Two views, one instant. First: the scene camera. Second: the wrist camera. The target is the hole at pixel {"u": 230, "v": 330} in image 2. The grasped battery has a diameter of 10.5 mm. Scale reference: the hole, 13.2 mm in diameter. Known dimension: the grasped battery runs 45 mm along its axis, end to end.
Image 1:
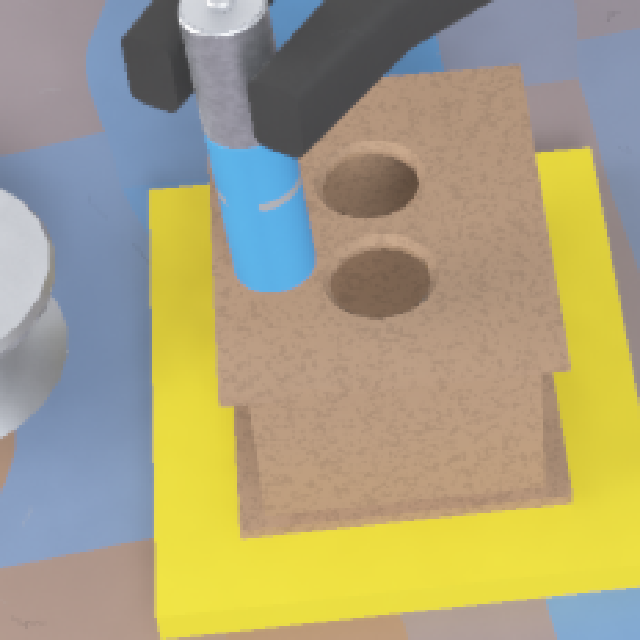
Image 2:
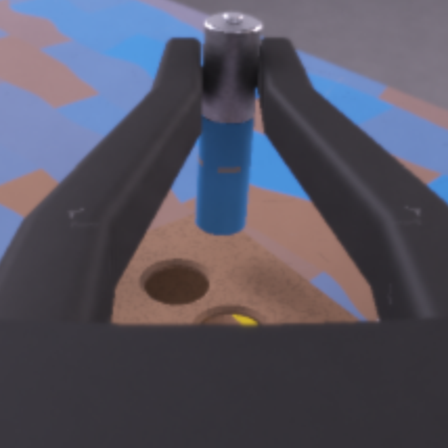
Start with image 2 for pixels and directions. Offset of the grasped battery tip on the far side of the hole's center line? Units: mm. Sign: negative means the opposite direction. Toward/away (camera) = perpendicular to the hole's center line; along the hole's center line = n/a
25.1
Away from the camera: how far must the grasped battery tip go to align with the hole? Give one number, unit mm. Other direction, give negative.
-25.1
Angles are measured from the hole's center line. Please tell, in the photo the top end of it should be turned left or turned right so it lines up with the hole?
left
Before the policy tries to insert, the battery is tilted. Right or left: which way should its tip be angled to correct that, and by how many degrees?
Right, 2 degrees
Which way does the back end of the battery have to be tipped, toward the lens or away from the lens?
Toward the lens
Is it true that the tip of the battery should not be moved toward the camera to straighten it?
Yes
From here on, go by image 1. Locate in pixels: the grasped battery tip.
(275, 264)
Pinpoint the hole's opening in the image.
(370, 178)
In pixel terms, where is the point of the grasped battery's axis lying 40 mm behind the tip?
(227, 29)
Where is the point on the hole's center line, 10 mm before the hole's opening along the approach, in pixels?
(365, 125)
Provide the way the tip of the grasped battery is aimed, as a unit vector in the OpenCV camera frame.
[0.05, 0.70, 0.71]
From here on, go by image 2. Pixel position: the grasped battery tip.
(220, 223)
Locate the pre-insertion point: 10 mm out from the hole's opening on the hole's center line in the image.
(232, 289)
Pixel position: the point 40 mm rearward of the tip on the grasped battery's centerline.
(231, 41)
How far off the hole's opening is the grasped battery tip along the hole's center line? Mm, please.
7.3 mm
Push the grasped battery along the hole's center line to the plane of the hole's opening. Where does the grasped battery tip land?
(219, 251)
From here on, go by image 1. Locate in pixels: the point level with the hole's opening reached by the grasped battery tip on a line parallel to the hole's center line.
(281, 304)
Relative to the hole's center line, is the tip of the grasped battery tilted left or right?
right
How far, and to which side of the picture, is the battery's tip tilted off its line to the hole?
3° to the right
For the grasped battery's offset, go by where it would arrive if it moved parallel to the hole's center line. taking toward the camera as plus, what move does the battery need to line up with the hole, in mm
-21.3 mm
